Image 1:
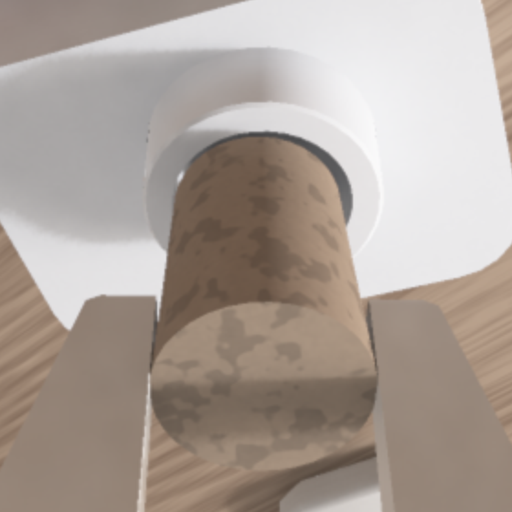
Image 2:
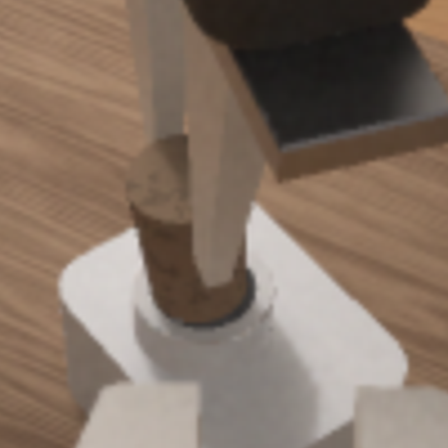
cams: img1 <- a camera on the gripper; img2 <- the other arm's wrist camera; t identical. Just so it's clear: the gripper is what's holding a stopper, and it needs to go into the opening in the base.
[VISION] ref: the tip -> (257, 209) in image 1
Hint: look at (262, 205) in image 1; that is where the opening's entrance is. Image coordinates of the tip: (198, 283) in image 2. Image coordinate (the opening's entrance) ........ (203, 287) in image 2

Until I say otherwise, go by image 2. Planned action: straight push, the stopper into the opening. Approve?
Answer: Not yet. Tilt the stopper's tail end 5° to the right, pivoting on its tip. Shift the stopper 0.09 cm to the right and 0.10 cm away from the viewer. Then slide it straight in.
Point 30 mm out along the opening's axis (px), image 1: (266, 406)
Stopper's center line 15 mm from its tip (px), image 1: (260, 292)
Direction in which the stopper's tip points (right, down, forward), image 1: [-0.02, -0.63, 0.78]
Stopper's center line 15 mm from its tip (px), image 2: (191, 232)
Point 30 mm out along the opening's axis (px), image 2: (205, 177)
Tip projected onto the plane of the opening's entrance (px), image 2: (198, 291)
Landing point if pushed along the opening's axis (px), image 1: (257, 197)
